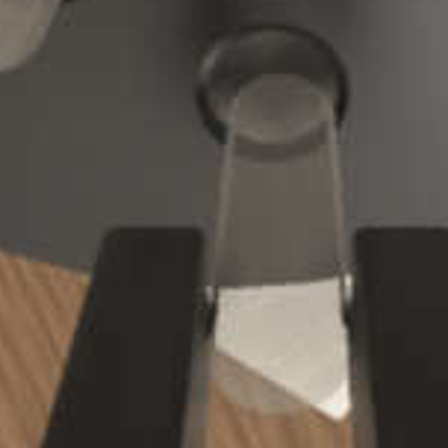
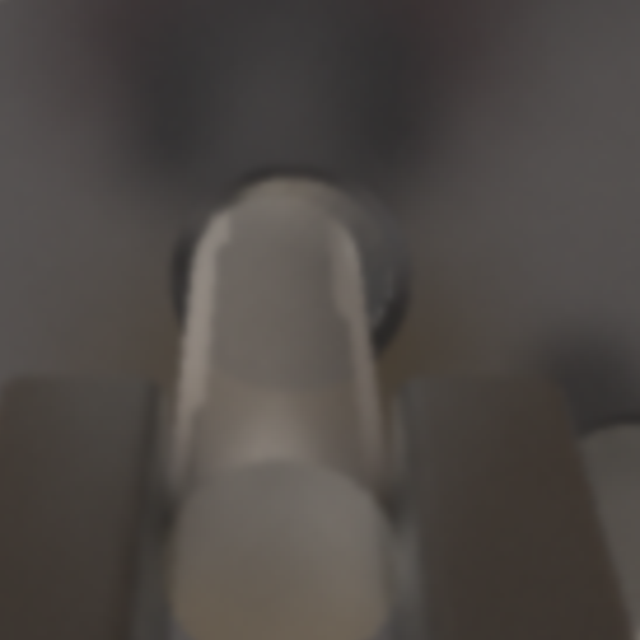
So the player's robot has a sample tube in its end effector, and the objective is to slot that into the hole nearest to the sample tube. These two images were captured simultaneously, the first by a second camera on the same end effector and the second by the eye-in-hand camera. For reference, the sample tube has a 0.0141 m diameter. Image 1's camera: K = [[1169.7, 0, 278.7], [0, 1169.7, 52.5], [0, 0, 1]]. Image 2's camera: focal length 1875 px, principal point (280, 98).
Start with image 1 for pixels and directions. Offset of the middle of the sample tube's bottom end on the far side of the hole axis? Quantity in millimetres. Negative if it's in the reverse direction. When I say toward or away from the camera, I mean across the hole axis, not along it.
+2
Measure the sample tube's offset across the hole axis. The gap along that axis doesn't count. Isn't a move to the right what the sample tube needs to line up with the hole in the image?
No
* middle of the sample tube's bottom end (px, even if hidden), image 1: (281, 117)
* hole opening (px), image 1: (272, 94)
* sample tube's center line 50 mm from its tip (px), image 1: (278, 355)
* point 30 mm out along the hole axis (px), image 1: (270, 210)
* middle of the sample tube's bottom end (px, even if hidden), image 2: (276, 270)
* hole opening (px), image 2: (291, 280)
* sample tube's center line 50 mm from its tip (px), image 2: (280, 568)
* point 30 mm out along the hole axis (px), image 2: (293, 431)
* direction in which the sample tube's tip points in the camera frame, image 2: [-0.01, -0.26, 0.96]
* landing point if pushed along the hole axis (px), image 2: (276, 258)
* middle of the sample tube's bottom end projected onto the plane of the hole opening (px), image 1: (281, 107)
